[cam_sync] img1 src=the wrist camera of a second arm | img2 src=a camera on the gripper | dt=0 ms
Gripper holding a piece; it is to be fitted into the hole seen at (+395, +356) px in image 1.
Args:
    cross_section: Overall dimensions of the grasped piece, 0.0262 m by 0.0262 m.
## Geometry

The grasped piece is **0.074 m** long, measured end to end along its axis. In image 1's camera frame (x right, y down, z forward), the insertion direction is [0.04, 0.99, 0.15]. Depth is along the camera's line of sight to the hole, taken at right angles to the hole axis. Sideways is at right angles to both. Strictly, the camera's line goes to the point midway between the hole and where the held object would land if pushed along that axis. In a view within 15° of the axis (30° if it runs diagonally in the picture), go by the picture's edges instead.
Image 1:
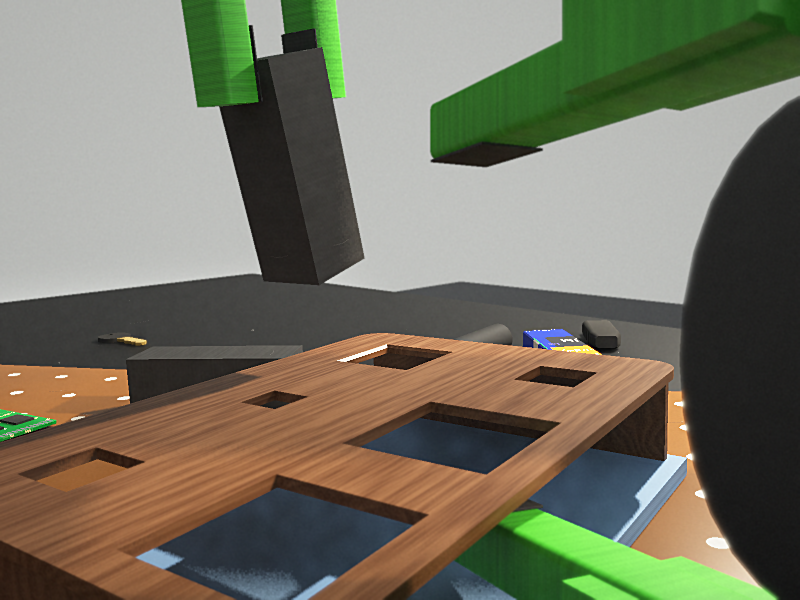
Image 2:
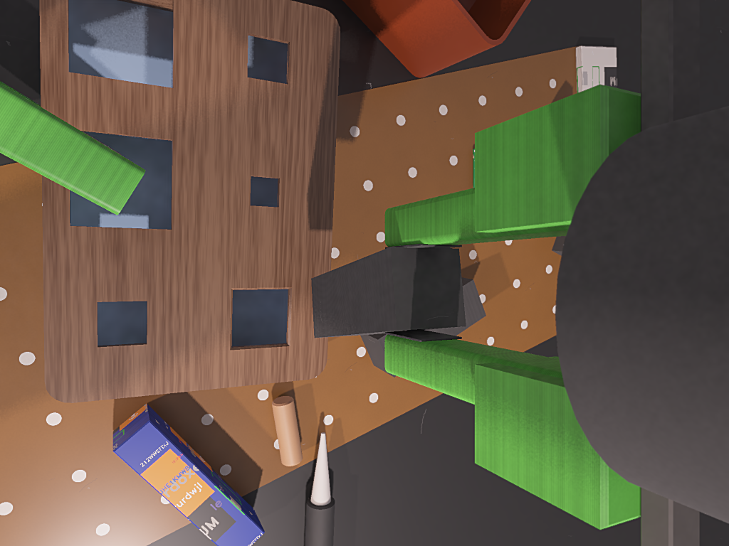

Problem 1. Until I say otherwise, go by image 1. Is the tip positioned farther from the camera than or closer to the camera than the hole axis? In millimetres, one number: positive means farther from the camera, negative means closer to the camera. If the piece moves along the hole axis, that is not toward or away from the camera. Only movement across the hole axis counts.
9.7

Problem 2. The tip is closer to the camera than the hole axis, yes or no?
No

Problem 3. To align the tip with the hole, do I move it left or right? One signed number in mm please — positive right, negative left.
27.5

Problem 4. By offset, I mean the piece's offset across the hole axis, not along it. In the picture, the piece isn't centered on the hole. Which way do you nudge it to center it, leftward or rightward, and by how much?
Rightward, 27.5 mm

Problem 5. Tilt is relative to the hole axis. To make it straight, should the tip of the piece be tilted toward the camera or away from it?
The tip should be tilted 11.6° toward the camera.

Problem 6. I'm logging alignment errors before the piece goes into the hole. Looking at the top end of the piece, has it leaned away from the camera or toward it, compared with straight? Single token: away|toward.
toward

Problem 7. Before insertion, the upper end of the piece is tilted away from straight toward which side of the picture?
Left

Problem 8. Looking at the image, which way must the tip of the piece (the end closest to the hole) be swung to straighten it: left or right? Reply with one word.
left
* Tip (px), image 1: (314, 269)
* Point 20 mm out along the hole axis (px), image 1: (393, 300)
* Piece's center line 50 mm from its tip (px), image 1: (282, 130)
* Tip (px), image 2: (340, 307)
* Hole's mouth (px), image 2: (261, 318)
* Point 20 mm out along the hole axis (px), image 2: (273, 326)
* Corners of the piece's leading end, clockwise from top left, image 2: (311, 278), (364, 278), (368, 334), (314, 337)
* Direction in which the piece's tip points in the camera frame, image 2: [-0.43, 0.15, 0.89]
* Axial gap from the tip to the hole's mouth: 31.0 mm
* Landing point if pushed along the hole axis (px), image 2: (315, 296)
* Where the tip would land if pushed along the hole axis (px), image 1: (319, 354)

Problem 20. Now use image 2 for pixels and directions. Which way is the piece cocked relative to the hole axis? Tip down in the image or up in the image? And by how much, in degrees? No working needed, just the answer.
Down, 12.4°
